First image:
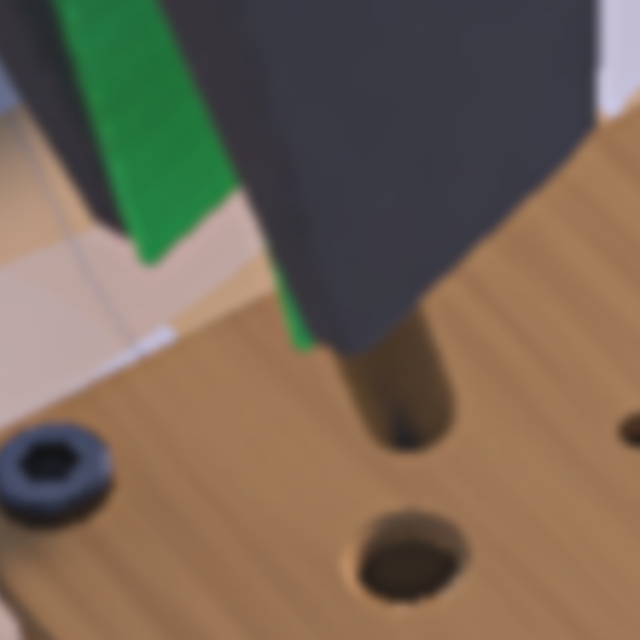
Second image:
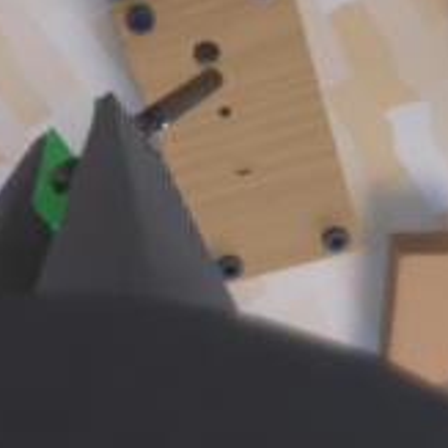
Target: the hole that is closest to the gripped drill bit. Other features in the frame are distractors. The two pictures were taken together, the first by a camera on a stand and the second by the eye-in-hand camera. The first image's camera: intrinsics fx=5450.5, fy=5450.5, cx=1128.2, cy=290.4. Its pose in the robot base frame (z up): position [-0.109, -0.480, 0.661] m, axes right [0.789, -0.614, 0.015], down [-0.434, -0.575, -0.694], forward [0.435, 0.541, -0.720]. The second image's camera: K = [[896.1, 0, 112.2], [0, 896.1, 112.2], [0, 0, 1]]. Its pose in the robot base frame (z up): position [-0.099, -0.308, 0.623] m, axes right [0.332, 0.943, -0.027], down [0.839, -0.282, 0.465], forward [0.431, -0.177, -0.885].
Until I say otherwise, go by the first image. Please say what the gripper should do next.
Tilt the gripped drill bit's tail end 5° right and 27° farther from the camera, pivoting on its leading end. Shift the gripped drill bit 1.0 mm left and 1.0 mm closer to the camera. Then slide it straight in.
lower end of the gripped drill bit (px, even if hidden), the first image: (409, 409)
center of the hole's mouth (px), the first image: (406, 557)
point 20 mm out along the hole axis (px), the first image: (371, 278)
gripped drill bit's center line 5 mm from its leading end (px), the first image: (398, 381)
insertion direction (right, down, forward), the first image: [-0.01, 0.69, 0.72]
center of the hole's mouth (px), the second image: (205, 53)
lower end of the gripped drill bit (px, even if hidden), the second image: (212, 79)
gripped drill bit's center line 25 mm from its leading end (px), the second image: (159, 115)
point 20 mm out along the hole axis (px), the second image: (212, 97)
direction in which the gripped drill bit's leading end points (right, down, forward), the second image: [0.46, -0.28, 0.84]
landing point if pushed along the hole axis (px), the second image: (209, 58)
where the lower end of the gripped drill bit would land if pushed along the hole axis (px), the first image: (424, 539)
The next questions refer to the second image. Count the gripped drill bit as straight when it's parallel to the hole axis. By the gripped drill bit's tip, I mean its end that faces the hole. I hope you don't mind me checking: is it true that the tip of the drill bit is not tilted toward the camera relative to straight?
Yes
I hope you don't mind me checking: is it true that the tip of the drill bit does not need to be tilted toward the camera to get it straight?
No
